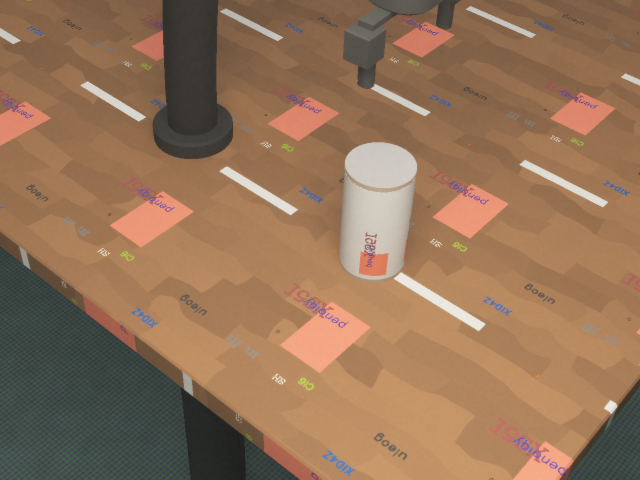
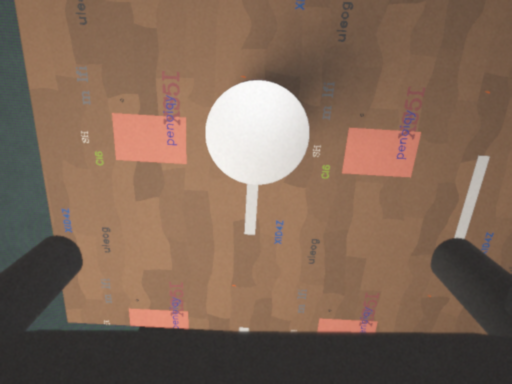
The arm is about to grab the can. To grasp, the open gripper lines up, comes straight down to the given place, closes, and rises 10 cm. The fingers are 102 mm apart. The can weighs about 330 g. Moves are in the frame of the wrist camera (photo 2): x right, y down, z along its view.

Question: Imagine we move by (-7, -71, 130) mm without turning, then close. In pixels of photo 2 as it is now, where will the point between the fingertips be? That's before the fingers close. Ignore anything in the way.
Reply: (246, 116)

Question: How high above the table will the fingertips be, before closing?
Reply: 100 mm

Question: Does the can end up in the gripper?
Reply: Yes

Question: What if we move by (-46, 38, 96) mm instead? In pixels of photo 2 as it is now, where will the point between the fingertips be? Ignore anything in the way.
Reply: (178, 289)

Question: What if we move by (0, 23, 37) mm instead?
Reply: (256, 296)

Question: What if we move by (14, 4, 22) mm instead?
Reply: (294, 254)

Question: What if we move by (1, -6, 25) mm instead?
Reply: (260, 226)

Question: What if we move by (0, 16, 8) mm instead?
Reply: (256, 301)

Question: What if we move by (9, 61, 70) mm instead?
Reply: (273, 350)

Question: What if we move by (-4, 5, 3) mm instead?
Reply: (243, 272)

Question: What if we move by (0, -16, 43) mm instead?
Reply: (255, 199)
